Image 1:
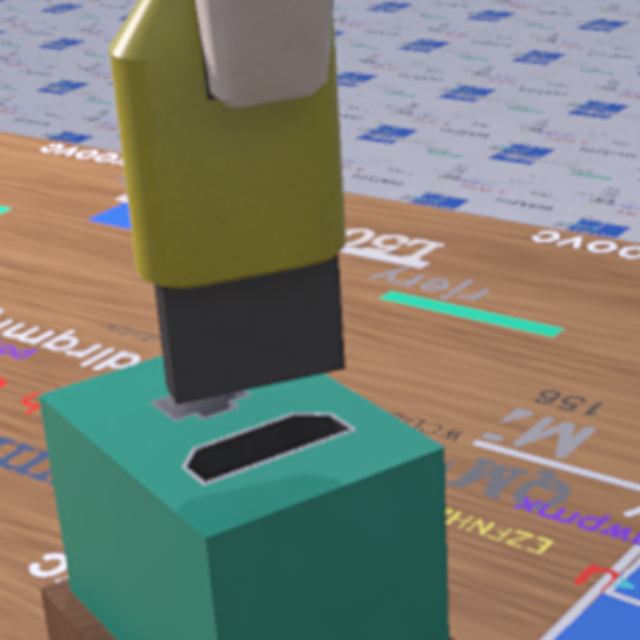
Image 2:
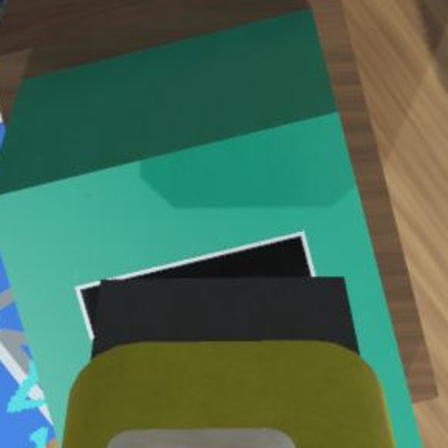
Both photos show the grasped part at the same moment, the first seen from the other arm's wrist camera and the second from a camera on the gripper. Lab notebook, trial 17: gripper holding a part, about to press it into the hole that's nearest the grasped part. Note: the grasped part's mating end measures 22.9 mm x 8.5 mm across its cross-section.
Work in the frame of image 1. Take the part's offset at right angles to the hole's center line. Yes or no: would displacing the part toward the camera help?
No
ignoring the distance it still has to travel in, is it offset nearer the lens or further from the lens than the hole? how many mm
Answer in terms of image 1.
nearer the lens, 5.5 mm
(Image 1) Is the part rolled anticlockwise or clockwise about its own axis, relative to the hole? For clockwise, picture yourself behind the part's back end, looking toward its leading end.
clockwise
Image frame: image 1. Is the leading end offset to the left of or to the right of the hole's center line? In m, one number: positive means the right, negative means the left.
-0.0006
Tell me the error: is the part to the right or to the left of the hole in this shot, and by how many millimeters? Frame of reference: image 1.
To the left, 0.6 millimeters
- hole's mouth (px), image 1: (263, 443)
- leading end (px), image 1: (252, 375)
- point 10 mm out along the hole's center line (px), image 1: (257, 378)
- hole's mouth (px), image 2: (201, 301)
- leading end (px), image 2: (222, 318)
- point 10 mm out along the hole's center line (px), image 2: (201, 351)
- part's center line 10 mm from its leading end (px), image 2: (224, 373)
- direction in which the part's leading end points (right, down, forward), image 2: [-0.01, -0.19, 0.98]
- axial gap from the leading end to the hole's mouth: 0.0132 m
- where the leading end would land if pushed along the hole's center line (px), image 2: (220, 255)
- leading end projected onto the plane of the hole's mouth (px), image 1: (260, 462)
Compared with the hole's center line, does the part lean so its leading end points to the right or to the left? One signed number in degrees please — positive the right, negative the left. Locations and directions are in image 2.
0
